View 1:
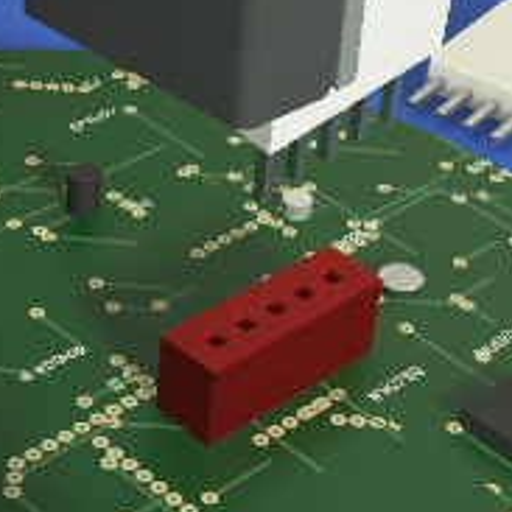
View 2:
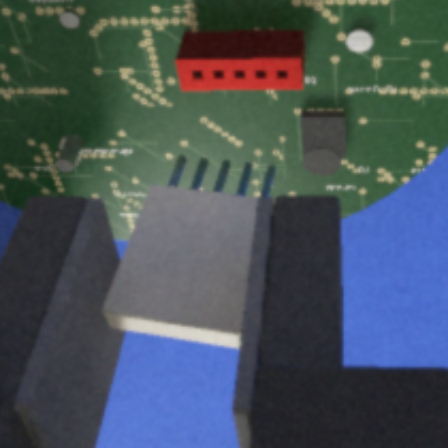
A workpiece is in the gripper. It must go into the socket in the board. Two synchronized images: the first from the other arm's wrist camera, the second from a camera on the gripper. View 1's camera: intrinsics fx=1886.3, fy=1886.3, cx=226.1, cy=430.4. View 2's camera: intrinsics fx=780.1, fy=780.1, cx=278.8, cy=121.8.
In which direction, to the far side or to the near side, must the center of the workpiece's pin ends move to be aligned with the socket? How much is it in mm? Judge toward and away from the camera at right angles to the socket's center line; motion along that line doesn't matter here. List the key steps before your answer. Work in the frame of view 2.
View 2: tip at (227, 162), socket at (239, 74)
View 1: tip at (325, 156), socket at (274, 306)
Let g be the gap along the axis, d the offset away from view 2's camera, and s the offset to the right in view 2
s ≈ 0.7 mm
In view 2 it looks 13.3 mm out along the axis: 0.64 g + 0.77 d = 13.3
In view 1 it looks 12.1 mm out along the axis: 0.8 g - 0.49 d + 0.35 s = 12.1
Solving: g = 16.8 mm, d = 3.3 mm
=> near side, 3.3 mm

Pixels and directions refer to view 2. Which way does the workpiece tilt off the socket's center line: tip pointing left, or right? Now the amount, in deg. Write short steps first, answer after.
Tip at (227, 162)
20 mm back along its center line: (189, 277)
If it were straight, that would be at (206, 269)
The difference has a component of 15.4 px left
At about 7.53 px/mm, that's 15.4 / 7.53 = 2.0 mm
Its back end leans asin(2.0 / 20) = 6° that way, so its tip points right
=> right, 6 degrees

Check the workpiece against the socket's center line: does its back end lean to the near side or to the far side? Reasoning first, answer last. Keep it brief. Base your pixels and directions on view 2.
If it were straight, the workpiece would be seen about 46° from end-on
It's seen about 55° from end-on
Its back end leans 55 - 46 = 9° to the far side, so its tip points to the near side
=> far side
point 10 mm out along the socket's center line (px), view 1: (287, 209)
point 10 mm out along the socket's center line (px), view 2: (231, 115)
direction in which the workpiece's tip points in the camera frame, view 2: [0.21, -0.74, 0.63]
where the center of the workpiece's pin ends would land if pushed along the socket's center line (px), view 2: (240, 90)
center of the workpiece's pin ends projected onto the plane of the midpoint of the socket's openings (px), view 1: (301, 326)

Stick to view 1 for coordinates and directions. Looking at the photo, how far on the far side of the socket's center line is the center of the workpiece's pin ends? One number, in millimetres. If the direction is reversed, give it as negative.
-2.2
